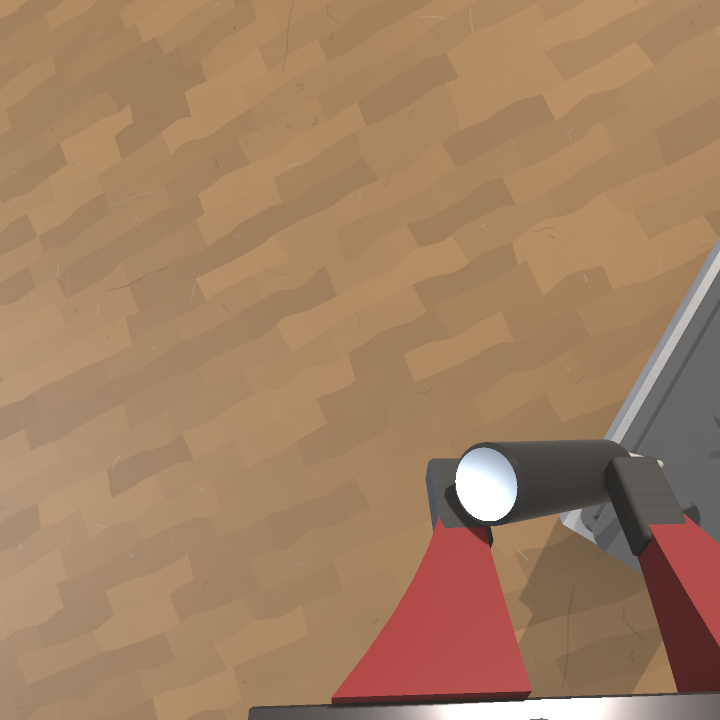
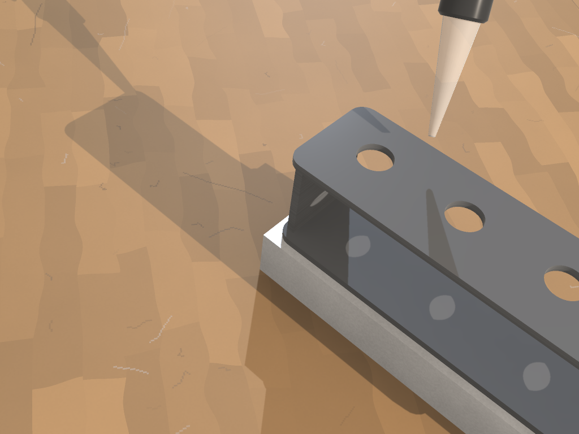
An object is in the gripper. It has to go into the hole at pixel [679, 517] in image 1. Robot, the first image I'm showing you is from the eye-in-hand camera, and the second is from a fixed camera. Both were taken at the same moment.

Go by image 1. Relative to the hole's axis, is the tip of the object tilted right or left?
Right
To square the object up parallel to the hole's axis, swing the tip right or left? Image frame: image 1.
Left
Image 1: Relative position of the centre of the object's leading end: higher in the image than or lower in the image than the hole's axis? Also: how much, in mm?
Higher, 16 mm
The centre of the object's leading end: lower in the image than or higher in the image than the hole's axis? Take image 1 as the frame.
Higher
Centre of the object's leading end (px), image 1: (659, 464)
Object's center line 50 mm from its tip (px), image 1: (580, 473)
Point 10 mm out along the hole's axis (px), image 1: (688, 522)
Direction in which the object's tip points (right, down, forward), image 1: [0.71, 0.08, 0.70]
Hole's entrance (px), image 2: (375, 157)
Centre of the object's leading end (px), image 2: (431, 136)
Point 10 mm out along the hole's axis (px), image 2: (381, 134)
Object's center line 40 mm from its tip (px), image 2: (464, 7)
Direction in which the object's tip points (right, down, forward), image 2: [-0.19, 0.93, 0.31]
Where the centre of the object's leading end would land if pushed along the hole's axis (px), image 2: (425, 154)
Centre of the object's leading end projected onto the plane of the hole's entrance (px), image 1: (652, 462)
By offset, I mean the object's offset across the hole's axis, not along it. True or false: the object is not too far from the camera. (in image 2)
False
